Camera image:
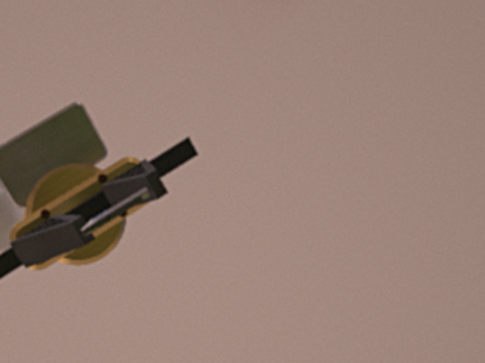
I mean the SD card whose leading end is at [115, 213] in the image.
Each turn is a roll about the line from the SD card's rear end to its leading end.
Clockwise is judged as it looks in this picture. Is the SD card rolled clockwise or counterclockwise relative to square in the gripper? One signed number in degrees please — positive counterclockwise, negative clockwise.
0
